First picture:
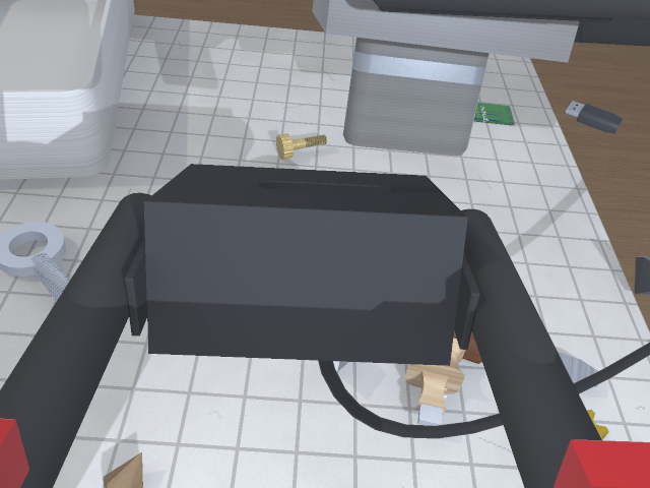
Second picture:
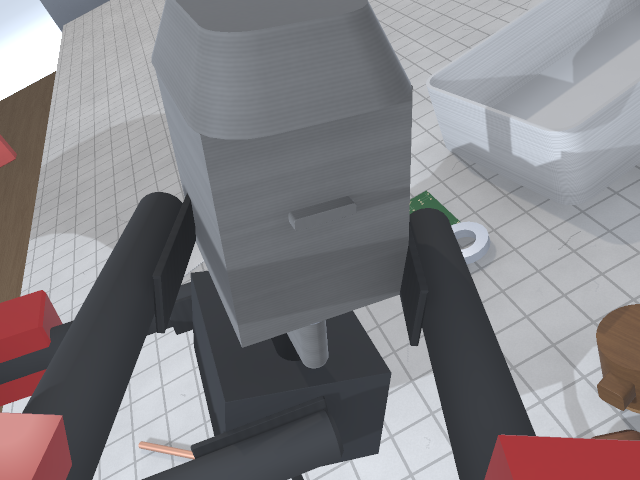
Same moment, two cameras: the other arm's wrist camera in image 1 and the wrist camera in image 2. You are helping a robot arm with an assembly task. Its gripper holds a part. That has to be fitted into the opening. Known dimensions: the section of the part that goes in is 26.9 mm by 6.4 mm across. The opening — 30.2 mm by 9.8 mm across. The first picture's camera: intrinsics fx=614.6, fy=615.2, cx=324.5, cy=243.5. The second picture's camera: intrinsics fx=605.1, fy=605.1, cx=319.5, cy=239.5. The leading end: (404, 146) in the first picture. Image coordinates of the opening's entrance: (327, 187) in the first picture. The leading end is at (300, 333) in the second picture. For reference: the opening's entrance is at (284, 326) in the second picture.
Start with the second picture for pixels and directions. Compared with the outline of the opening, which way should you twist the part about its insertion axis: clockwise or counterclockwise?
Twist it clockwise.

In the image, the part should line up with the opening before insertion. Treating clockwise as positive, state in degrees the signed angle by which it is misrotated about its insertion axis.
-4.4°

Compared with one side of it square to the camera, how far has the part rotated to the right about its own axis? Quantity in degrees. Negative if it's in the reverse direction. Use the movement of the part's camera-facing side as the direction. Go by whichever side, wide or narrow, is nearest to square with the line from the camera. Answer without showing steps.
16.5

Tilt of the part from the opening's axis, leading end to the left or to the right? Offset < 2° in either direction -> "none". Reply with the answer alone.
right

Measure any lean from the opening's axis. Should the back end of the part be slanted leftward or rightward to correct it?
It should be slanted rightward.

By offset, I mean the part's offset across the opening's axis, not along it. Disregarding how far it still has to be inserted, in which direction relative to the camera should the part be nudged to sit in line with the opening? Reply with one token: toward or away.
away

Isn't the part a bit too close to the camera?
Yes

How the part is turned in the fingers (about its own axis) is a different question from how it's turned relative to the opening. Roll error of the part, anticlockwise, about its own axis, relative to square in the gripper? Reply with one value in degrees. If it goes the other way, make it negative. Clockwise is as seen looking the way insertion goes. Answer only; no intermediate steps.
22.7

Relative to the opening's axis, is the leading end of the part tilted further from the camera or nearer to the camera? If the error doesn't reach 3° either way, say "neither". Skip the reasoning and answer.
further

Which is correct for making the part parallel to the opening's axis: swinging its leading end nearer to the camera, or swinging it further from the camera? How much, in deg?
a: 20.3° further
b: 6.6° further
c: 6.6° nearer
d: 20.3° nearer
c

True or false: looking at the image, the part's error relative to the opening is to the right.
True

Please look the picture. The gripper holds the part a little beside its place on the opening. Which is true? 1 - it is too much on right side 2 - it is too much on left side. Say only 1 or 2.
1
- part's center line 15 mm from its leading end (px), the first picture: (417, 75)
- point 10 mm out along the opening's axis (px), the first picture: (330, 140)
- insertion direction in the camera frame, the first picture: [-0.05, 0.96, 0.28]
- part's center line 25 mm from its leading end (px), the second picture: (291, 255)
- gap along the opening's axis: 9.6 mm
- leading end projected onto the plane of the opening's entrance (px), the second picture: (298, 362)
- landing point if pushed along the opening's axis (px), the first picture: (400, 191)
